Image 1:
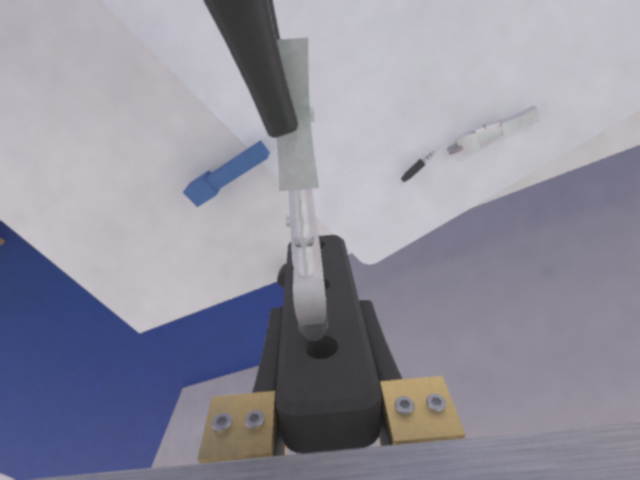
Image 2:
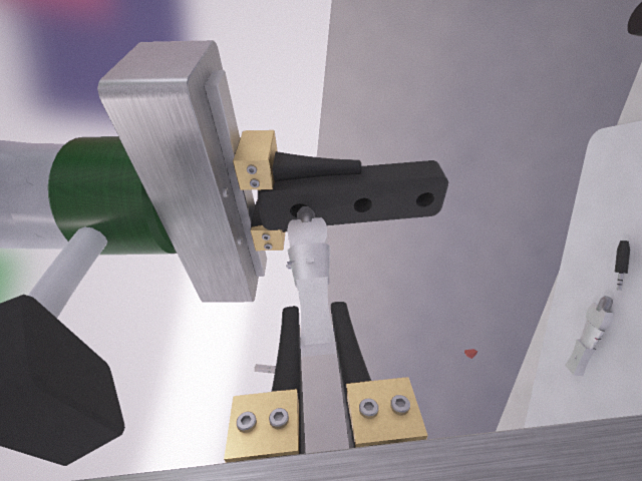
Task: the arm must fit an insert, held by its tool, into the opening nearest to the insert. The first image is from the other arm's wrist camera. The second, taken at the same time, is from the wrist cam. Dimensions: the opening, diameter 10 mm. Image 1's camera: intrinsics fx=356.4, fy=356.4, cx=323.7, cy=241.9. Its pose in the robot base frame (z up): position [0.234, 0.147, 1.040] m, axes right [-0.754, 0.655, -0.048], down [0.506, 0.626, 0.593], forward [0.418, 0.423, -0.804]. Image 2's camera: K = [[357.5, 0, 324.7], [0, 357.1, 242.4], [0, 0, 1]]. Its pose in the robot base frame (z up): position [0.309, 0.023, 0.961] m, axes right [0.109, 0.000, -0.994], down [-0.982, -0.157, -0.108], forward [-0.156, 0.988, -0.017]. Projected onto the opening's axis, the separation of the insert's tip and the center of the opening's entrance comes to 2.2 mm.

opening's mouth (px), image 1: (321, 346)
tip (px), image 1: (314, 334)
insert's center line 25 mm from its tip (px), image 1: (307, 262)
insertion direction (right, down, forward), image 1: [0.06, 0.89, 0.45]
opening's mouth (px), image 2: (299, 210)
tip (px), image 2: (305, 210)
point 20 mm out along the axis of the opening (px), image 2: (301, 238)
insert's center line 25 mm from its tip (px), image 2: (308, 245)
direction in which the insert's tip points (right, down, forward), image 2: [-0.10, -0.72, 0.68]
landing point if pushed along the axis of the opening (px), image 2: (305, 207)
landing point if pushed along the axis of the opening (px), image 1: (314, 340)
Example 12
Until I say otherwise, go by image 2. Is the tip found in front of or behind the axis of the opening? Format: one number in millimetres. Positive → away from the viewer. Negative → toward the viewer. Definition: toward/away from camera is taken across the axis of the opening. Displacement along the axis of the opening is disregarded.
-2.0
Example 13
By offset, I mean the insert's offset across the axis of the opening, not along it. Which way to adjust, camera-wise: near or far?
Far.
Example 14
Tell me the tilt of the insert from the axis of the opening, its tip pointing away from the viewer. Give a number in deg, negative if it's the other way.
0.0
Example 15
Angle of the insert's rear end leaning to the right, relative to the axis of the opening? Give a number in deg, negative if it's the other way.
0.0
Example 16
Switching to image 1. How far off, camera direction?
3.2 mm too far from the camera.
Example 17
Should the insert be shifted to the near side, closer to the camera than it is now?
Yes
